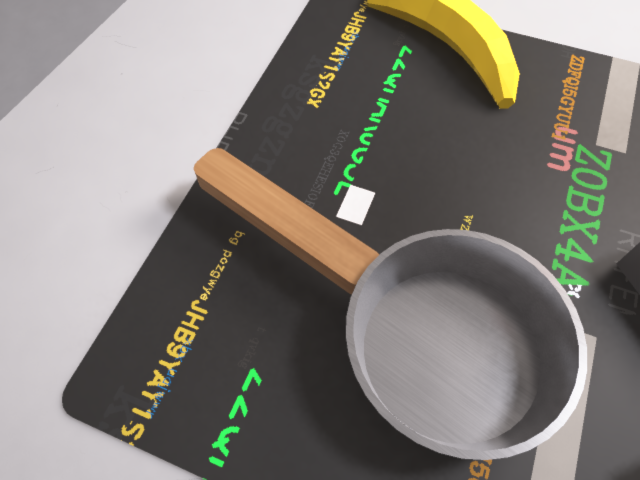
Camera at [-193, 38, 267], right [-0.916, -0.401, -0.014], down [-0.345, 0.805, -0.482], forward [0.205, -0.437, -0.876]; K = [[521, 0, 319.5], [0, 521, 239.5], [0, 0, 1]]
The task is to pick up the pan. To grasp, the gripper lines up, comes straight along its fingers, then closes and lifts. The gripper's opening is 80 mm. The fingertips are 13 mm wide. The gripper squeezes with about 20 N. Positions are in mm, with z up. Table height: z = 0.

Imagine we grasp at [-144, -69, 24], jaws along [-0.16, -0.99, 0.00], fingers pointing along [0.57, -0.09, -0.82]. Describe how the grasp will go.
It's held firmly, and lifts cleanly.
